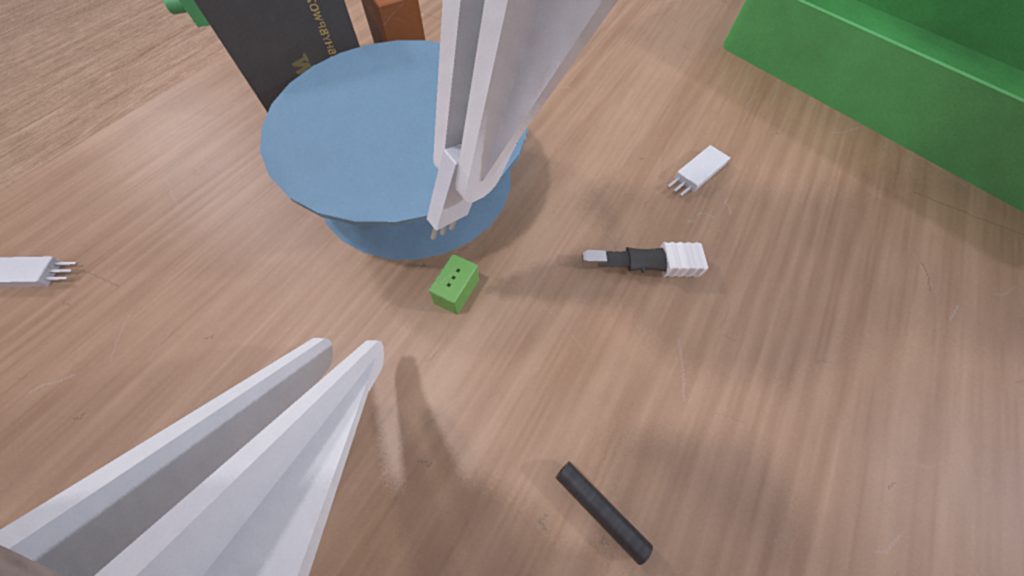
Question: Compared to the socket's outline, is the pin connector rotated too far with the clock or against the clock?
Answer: with
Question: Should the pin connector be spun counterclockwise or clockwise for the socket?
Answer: Counterclockwise
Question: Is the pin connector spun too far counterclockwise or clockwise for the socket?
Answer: Clockwise
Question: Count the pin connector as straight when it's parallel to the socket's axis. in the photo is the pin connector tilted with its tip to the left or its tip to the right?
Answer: left
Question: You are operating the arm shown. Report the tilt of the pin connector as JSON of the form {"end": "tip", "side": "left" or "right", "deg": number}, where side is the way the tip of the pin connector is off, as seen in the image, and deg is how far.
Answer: {"end": "tip", "side": "left", "deg": 17}
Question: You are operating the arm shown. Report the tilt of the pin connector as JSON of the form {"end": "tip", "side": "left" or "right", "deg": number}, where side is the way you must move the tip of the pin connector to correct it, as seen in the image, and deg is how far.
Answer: {"end": "tip", "side": "right", "deg": 17}
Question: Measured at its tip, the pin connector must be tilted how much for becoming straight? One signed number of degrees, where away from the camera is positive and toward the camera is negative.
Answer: -7°
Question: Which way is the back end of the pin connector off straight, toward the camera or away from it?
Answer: Toward the camera, by 7°.
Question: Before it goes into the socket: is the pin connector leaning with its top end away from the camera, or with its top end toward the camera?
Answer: toward
